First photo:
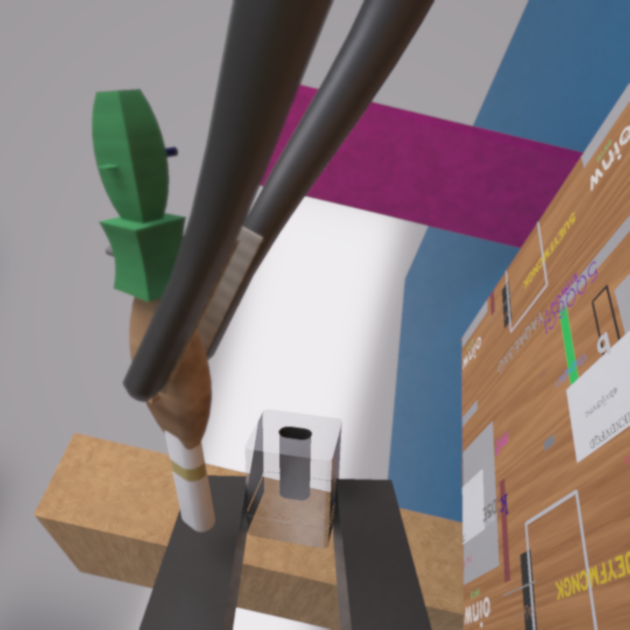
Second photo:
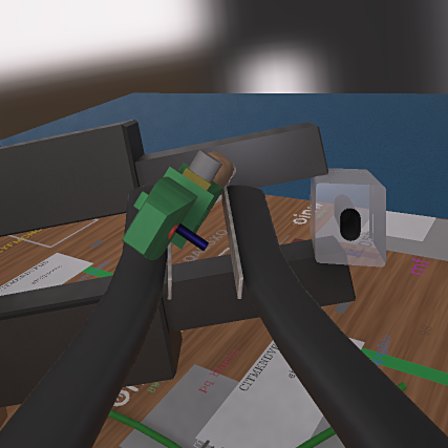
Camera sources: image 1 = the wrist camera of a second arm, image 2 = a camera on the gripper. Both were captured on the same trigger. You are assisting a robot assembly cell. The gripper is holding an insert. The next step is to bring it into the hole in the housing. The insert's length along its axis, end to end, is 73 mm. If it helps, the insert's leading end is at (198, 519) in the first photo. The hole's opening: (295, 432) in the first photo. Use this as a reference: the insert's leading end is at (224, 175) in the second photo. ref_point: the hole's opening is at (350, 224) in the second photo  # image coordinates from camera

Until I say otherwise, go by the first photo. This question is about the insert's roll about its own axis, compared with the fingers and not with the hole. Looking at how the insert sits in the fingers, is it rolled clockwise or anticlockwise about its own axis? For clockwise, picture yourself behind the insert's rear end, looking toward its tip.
Clockwise

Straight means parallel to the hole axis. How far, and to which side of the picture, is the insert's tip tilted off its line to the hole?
5° to the right

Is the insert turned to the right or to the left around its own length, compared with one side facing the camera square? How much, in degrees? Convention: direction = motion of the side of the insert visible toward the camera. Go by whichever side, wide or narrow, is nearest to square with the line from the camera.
Right, 30°

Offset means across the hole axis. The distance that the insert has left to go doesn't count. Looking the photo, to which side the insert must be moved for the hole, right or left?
Right

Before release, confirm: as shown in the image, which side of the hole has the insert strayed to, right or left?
Left

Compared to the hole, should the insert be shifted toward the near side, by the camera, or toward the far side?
Toward the far side, 25.9 mm.

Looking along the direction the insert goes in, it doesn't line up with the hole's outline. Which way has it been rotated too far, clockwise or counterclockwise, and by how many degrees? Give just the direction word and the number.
clockwise 30

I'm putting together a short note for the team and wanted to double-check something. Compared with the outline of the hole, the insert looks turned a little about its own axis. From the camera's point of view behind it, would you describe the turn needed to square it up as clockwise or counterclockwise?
Counterclockwise
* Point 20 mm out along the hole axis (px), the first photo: (296, 355)
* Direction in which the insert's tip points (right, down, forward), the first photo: [0.06, 0.92, 0.40]
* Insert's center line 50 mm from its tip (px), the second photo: (183, 202)
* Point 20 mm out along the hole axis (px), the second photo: (362, 249)
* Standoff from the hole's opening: 0.0004 m
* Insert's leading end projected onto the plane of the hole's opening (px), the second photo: (224, 174)
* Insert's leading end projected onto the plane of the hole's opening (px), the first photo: (198, 521)

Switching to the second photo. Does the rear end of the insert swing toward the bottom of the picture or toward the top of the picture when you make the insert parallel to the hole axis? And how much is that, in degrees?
Down, 4°

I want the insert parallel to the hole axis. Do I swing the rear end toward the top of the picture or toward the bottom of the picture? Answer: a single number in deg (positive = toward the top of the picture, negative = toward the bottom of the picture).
-4
